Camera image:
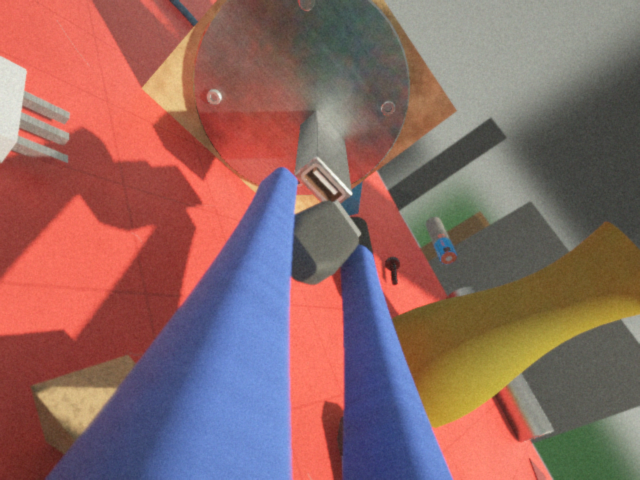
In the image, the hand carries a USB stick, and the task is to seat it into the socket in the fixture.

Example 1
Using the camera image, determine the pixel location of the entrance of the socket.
(323, 185)
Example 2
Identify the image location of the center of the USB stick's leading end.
(343, 221)
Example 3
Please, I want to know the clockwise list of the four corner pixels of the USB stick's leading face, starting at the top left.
(325, 208), (337, 199), (361, 233), (349, 242)
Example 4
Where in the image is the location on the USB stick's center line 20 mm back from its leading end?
(323, 235)
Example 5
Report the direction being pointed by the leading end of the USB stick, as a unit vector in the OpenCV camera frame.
[0.29, -0.22, 0.93]
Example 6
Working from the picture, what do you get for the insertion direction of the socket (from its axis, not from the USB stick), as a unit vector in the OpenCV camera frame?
[0.00, -0.58, 0.81]
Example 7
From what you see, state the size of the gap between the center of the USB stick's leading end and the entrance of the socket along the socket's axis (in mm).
9.7
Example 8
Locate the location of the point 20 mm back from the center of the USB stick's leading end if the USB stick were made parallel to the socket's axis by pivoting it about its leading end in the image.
(347, 265)
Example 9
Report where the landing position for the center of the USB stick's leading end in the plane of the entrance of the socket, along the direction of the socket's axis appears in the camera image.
(342, 203)
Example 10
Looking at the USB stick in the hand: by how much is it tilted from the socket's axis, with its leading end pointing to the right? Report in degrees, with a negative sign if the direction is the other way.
15.6
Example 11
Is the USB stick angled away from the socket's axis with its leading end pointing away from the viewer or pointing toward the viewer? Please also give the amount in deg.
23.1° away
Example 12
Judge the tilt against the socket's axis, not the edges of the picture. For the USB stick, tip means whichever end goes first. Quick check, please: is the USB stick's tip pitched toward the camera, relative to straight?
No
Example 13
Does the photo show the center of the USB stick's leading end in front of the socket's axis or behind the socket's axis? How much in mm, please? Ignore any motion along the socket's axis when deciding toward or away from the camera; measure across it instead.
6.7 mm behind
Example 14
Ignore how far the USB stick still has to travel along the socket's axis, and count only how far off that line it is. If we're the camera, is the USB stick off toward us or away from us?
away from us
